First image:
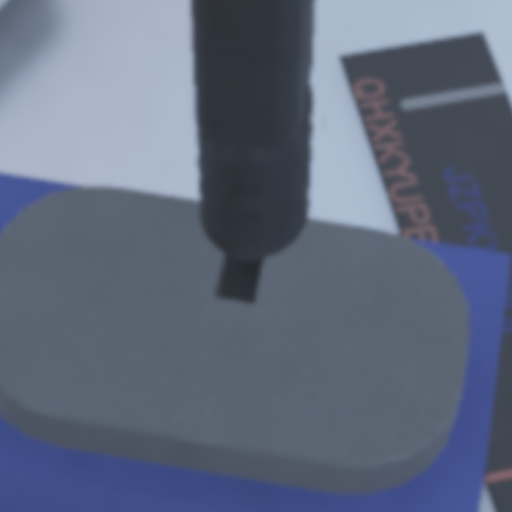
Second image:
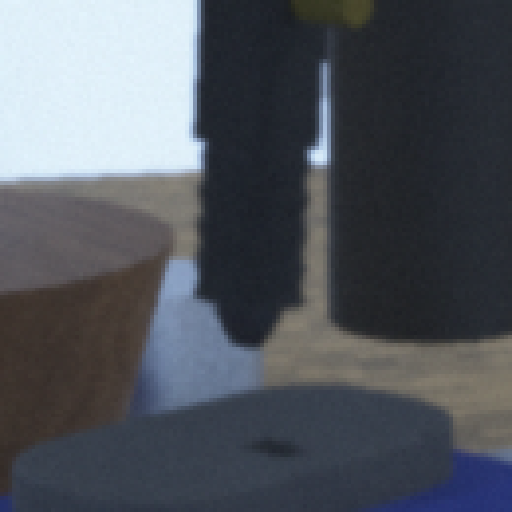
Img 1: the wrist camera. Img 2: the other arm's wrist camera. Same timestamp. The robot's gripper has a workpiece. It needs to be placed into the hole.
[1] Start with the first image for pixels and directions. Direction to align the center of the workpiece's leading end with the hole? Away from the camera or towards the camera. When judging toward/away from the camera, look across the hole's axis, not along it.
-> away

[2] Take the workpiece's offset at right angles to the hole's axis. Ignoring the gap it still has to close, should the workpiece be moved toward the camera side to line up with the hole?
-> No

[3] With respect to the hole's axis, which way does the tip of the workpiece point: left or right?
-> right

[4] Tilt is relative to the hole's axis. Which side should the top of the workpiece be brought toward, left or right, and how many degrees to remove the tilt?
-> Right, 2°

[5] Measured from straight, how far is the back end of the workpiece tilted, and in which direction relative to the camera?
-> 2°, away from the camera

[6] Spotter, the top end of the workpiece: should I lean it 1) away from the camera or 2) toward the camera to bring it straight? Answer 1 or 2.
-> 2
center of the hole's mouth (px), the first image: (240, 272)
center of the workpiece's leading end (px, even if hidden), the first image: (254, 236)
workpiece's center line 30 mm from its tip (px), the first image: (254, 34)
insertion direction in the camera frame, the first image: [-0.04, 0.51, 0.86]
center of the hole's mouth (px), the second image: (275, 447)
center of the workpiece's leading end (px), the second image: (246, 345)
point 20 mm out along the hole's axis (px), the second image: (274, 270)
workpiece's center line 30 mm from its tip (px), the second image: (259, 74)
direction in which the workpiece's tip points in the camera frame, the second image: [-0.07, 0.99, 0.15]
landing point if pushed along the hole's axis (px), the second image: (246, 446)
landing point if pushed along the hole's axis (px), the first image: (250, 296)

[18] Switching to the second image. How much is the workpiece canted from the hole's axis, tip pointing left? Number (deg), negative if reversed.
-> 3

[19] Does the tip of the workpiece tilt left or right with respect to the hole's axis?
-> left
